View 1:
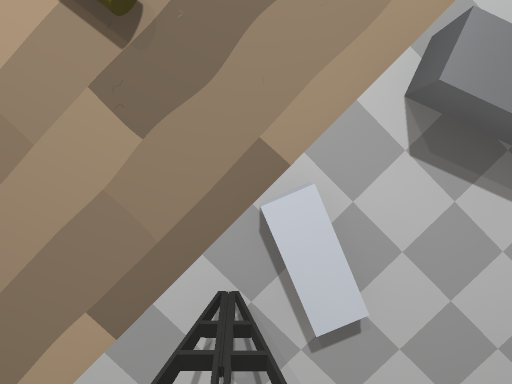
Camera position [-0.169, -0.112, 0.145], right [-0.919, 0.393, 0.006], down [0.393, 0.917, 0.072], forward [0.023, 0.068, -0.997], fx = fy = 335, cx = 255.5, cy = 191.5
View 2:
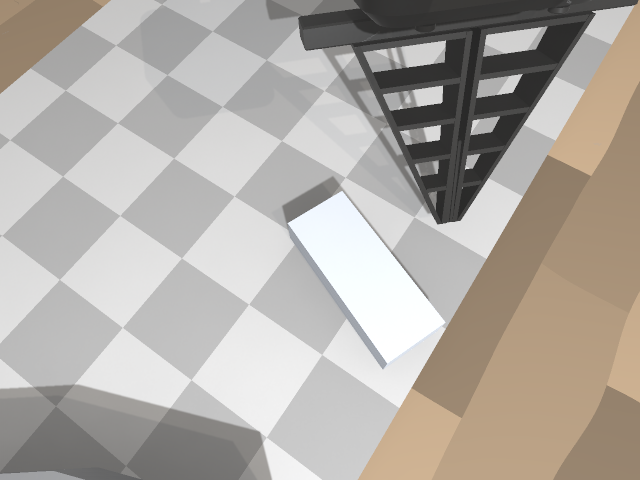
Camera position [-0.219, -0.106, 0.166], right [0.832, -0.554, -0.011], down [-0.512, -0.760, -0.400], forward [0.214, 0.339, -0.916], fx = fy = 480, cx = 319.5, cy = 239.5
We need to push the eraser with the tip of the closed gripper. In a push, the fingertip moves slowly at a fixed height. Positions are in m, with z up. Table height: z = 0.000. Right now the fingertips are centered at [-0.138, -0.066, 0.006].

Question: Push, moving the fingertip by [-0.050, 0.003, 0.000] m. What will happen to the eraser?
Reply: It slides, and turns counterclockwise by about 45° (seen from above).

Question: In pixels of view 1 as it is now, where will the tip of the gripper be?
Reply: [339, 256]
